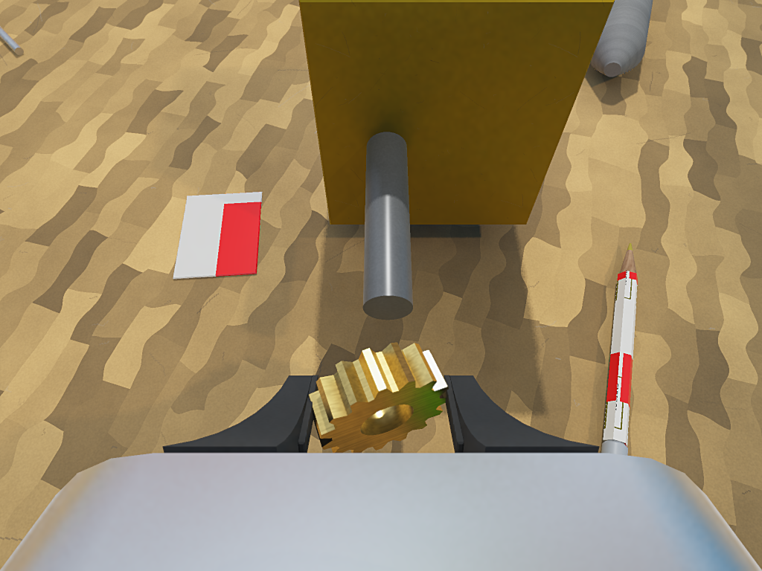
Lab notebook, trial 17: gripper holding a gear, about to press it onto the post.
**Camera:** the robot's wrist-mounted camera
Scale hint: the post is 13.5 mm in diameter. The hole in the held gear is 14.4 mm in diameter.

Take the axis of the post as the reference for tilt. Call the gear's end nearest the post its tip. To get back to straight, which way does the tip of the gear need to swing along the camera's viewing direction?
Toward the camera
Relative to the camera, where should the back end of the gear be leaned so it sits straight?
Away from the camera
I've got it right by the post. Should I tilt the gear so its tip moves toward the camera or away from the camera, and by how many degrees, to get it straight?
Tip toward the camera, 7.5°
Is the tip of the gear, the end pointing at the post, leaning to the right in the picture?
No
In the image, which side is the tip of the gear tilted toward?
Left
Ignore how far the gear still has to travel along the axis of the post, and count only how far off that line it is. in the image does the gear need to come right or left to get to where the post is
right
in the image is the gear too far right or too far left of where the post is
too far left
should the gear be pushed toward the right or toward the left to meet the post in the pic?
toward the right
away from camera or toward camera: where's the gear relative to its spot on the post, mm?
away from camera, 8.8 mm
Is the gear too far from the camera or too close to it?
Too far from the camera, by 8.8 mm.
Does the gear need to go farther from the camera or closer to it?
Closer to the camera, by 8.8 mm.
